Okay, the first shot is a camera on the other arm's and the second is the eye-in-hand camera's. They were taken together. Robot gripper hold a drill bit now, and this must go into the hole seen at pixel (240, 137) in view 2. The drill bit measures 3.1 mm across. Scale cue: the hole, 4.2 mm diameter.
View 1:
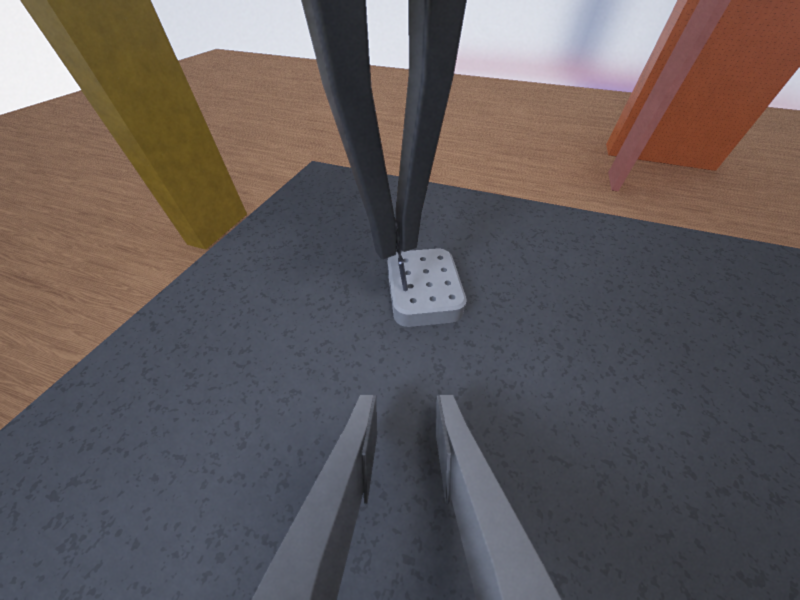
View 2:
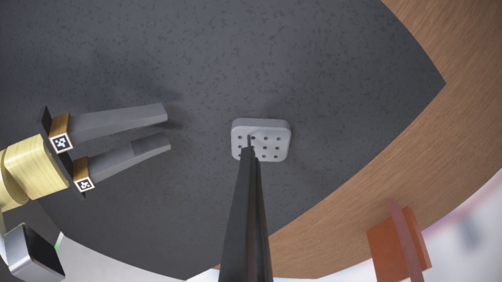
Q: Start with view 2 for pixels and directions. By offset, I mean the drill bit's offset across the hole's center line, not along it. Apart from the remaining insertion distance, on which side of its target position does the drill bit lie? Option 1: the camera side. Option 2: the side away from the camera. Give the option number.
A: 1

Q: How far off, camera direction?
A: 4 mm too close to the camera.

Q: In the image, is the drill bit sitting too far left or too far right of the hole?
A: Right

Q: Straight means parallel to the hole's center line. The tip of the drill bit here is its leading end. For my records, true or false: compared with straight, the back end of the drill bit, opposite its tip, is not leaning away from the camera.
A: True

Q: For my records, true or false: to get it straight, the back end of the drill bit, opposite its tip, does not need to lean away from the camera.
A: False

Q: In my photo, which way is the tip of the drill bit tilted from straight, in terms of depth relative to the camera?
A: Away from the camera
